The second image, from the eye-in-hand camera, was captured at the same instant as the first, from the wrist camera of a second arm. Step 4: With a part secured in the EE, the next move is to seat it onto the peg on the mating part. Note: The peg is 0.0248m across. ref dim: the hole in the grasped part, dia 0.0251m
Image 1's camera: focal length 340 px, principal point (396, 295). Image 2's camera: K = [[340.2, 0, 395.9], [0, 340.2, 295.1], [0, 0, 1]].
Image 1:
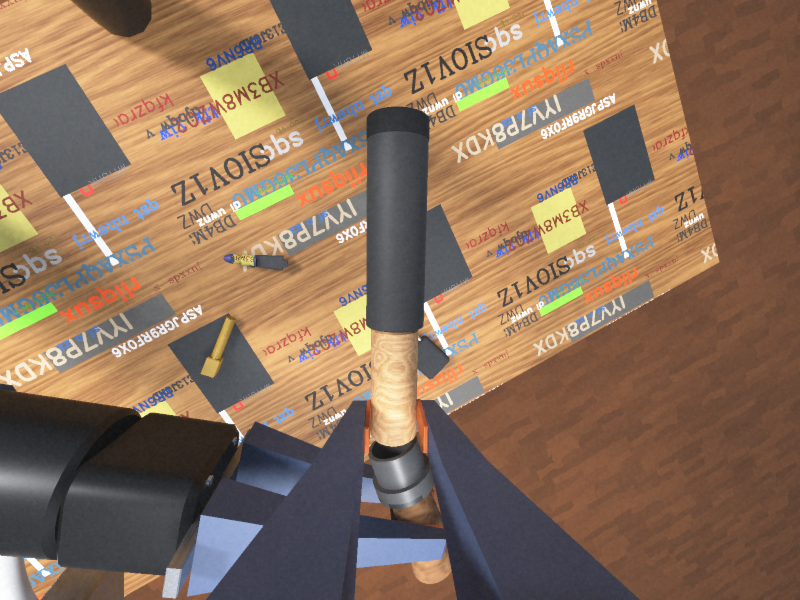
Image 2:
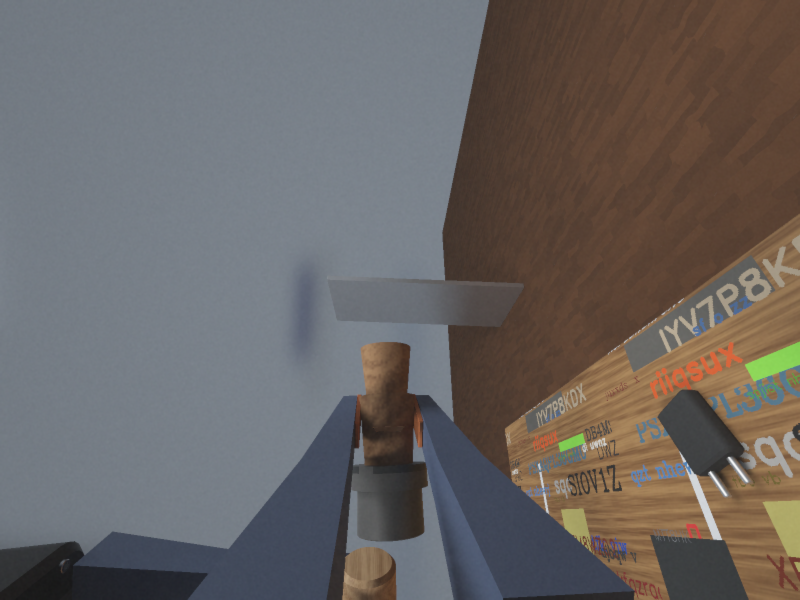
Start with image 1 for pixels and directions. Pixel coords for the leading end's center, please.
(392, 444)
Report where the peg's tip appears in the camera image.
(393, 435)
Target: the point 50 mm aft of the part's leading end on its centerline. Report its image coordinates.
(417, 516)
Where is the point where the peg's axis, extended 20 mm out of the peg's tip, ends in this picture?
(392, 468)
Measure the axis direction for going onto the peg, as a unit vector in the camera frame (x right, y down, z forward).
[0.02, -0.99, -0.14]
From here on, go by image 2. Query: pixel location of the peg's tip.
(367, 562)
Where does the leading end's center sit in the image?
(390, 532)
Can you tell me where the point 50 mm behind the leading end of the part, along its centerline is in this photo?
(387, 413)
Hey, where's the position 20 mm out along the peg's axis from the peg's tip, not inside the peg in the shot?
(367, 514)
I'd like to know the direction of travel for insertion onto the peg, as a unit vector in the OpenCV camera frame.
[0.01, 1.00, -0.09]
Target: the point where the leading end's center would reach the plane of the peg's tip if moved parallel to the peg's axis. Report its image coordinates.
(391, 560)
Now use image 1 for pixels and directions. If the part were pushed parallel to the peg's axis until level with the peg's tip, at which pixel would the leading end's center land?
(392, 425)
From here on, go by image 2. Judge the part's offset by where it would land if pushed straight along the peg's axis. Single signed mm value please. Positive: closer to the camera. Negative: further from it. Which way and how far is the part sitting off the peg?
-0.9
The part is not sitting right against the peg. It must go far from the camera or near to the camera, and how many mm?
Near to the camera, by 0.9 mm.
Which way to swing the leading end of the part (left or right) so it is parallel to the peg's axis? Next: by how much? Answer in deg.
left, 1°
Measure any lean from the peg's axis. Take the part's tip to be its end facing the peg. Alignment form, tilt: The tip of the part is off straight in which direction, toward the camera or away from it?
The tip is off straight by 19° toward the camera.
